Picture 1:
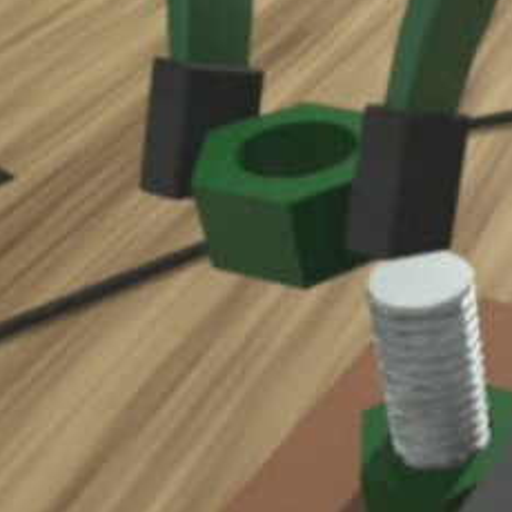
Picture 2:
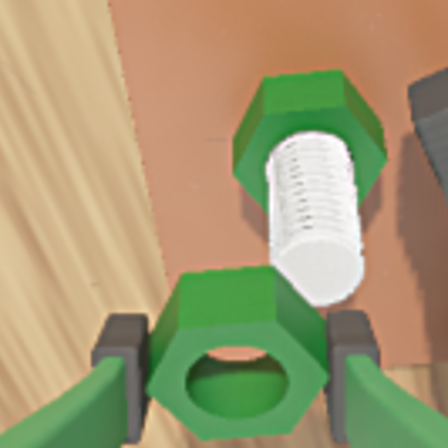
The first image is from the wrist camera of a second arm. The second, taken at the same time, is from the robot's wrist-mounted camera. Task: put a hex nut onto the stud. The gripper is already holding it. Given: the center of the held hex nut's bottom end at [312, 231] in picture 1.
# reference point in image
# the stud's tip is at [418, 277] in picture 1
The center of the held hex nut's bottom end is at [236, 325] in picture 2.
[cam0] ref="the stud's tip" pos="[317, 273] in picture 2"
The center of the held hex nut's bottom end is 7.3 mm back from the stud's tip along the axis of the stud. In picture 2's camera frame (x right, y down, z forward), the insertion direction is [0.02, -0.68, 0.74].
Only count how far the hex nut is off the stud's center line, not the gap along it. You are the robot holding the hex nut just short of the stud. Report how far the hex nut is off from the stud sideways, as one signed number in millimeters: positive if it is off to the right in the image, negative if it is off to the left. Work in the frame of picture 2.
-13.9 mm

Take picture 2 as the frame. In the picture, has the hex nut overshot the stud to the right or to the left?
It has overshot to the left.

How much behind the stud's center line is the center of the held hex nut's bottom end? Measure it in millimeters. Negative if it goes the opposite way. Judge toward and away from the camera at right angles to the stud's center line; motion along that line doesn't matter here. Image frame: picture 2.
4.7

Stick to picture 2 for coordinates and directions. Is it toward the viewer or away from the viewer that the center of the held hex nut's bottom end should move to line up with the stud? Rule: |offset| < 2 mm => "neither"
Toward
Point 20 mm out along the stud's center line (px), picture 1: [401, 157]
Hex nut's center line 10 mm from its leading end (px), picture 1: [301, 171]
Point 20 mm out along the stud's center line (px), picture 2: [324, 357]
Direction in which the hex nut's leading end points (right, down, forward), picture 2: [0.01, -0.67, 0.74]
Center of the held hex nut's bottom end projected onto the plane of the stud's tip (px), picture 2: [237, 296]
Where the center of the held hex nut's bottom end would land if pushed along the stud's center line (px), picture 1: [321, 273]

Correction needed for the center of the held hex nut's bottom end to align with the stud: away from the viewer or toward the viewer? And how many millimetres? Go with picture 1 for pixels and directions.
5.5 mm toward

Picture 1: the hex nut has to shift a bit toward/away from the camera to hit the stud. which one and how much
toward, 5.5 mm
